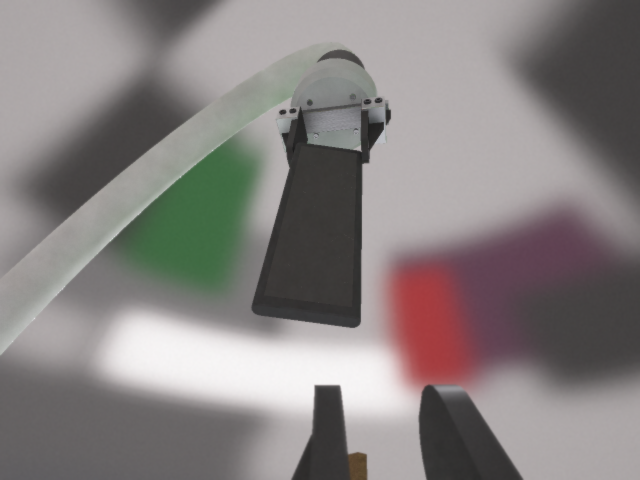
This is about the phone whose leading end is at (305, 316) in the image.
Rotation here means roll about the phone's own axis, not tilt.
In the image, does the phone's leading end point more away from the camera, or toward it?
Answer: toward
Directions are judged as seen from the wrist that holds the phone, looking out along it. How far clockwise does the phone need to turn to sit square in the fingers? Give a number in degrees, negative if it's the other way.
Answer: 15.4
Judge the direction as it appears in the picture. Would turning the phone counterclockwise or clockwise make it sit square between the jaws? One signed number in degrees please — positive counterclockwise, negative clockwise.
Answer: 15.4
